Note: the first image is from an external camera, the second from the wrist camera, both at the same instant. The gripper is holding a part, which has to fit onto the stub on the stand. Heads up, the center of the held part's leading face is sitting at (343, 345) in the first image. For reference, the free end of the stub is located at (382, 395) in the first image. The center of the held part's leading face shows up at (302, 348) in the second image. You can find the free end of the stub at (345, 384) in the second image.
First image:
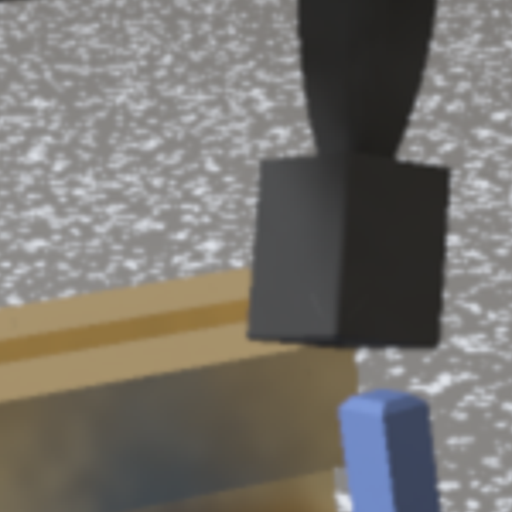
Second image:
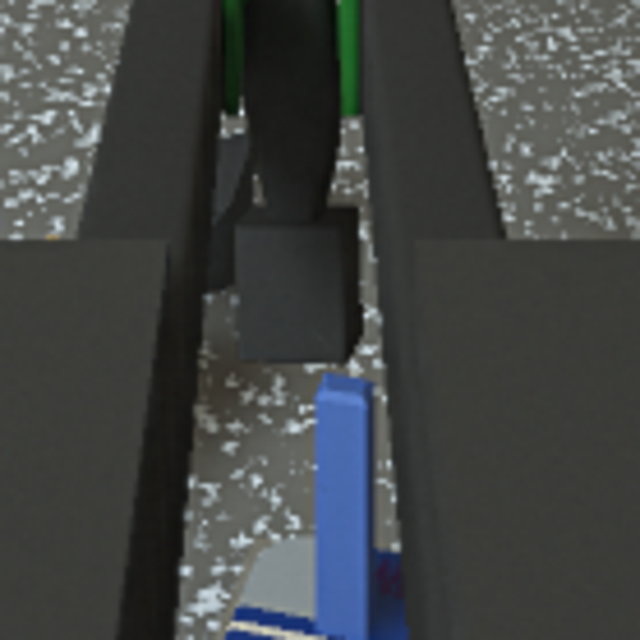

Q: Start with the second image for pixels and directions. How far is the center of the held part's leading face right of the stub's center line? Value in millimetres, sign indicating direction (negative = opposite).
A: -4.4
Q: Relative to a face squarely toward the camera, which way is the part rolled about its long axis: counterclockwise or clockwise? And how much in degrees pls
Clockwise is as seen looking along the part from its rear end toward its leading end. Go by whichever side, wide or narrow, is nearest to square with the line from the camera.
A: 12.4 degrees clockwise
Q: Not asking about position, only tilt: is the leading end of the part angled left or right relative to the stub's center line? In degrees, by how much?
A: 1.5 degrees right
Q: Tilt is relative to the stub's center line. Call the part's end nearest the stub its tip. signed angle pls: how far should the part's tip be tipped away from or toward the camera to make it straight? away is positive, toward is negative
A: +18.0°
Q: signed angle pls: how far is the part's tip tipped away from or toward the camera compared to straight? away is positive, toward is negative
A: -18.0°
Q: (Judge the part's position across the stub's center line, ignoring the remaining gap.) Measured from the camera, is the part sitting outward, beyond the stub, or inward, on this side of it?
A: Outward
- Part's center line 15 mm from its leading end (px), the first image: (357, 143)
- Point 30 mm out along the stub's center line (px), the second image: (344, 120)
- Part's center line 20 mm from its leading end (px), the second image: (295, 152)
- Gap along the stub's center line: 3.3 mm
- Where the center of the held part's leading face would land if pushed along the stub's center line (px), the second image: (302, 376)
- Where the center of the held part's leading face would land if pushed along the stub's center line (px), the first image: (348, 388)
